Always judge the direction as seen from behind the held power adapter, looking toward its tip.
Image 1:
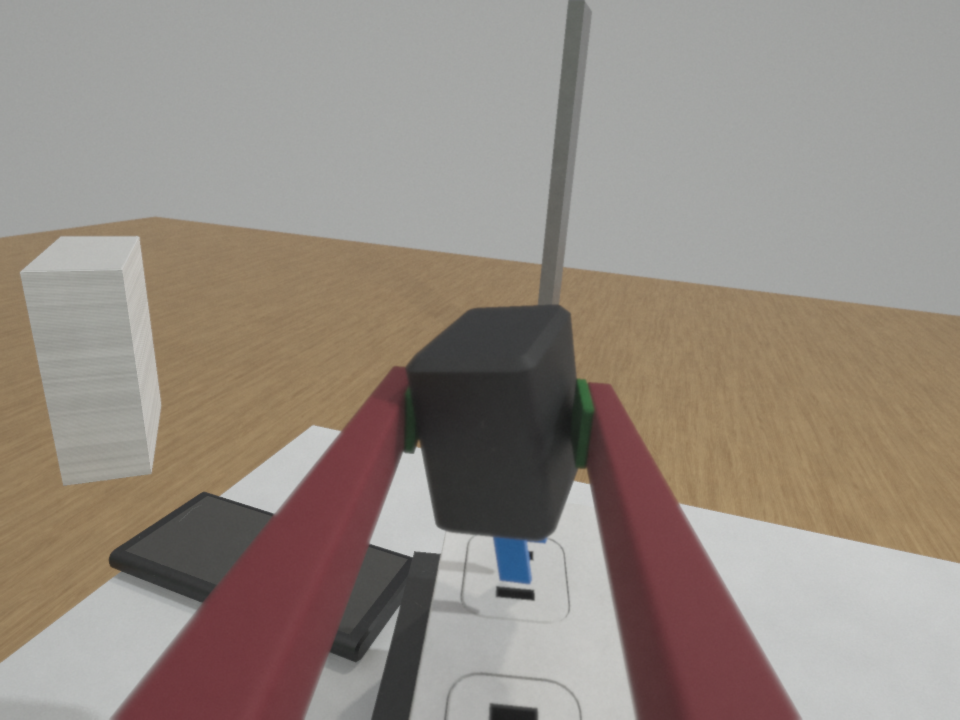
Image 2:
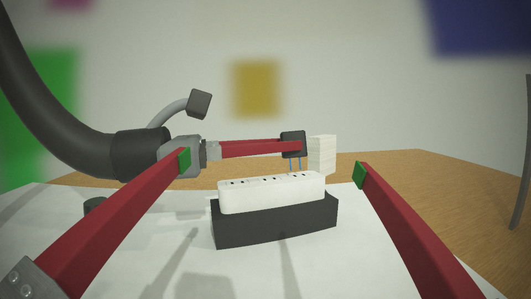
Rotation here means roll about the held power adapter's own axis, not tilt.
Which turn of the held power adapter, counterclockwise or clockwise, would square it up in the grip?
counterclockwise
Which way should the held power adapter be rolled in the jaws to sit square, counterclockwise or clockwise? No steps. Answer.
counterclockwise
